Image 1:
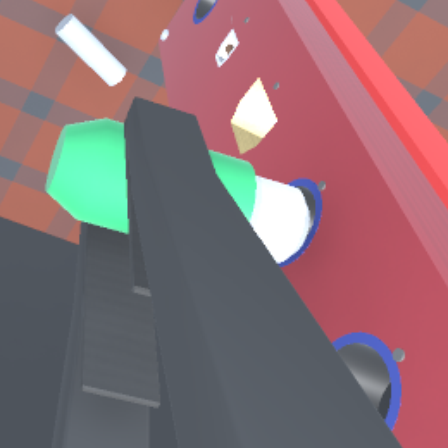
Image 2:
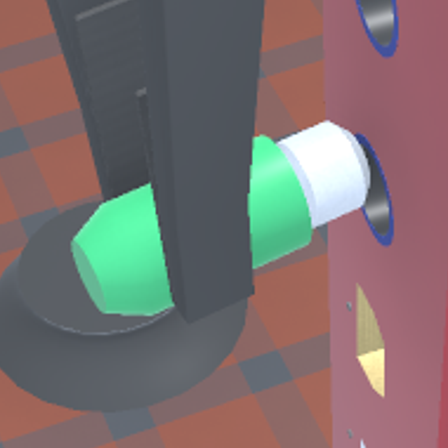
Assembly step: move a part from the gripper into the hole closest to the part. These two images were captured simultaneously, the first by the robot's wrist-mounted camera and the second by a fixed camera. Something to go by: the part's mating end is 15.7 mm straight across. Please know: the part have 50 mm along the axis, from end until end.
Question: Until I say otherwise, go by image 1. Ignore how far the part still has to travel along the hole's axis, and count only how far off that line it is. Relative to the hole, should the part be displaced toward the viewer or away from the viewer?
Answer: Away from the viewer
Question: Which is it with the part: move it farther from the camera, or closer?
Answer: Move it farther from the camera, 6.3 mm.
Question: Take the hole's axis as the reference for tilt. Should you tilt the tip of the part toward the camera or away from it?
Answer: away
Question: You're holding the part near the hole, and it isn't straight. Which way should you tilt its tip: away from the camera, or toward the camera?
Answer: away
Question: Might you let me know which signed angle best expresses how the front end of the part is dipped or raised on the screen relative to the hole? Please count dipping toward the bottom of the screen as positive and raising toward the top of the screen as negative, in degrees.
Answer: -8°
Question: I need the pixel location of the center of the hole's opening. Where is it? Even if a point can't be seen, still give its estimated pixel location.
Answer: [288, 222]
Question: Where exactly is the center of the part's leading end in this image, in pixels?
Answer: [294, 227]
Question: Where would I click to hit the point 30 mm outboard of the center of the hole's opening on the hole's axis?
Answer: [169, 167]
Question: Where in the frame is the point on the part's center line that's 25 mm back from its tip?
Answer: [180, 194]
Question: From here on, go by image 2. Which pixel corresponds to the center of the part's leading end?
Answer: [353, 159]
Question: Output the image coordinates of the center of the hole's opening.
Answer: [371, 190]
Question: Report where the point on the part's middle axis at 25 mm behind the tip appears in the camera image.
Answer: [225, 216]
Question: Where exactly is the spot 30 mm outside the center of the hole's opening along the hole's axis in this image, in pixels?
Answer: [207, 237]
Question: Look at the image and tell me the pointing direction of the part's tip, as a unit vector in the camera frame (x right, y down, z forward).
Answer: [0.88, -0.42, 0.22]
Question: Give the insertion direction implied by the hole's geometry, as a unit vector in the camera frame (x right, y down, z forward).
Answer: [0.95, -0.29, 0.14]
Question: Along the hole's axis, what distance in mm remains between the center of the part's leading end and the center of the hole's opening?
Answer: 2.3 mm
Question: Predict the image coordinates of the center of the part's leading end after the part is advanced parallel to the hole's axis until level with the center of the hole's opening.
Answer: [366, 155]
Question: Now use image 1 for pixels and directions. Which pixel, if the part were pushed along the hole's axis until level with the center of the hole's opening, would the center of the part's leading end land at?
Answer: [303, 232]
